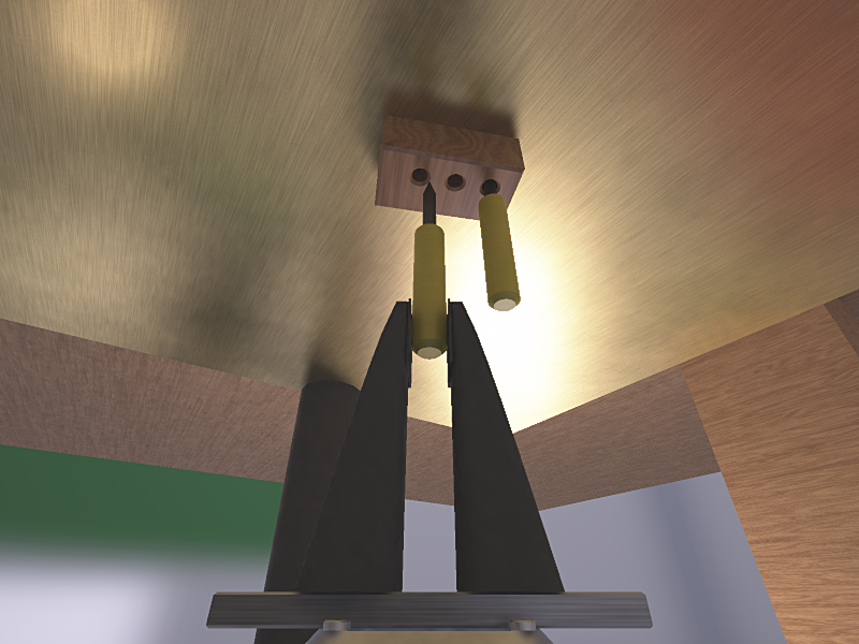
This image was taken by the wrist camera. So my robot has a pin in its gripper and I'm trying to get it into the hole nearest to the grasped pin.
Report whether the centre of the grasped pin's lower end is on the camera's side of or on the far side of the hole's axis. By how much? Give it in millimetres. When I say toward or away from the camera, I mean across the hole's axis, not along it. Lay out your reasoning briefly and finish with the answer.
Tip at (429, 182), hole at (419, 176)
Gap along the axis ≈ 0.1 mm
Pushed straight in, it lands at (429, 182)
Its miss has a component of 5.3 px away from the camera
Scale that way ≈ 1.98 px/mm
Offset = 5.3 / 1.98 = 2.7 mm
So: 2.7 mm to the far side
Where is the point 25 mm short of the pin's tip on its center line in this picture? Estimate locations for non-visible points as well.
(429, 222)
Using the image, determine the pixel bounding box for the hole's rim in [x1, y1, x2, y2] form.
[411, 169, 428, 183]
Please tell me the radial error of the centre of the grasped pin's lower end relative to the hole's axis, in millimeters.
4.9
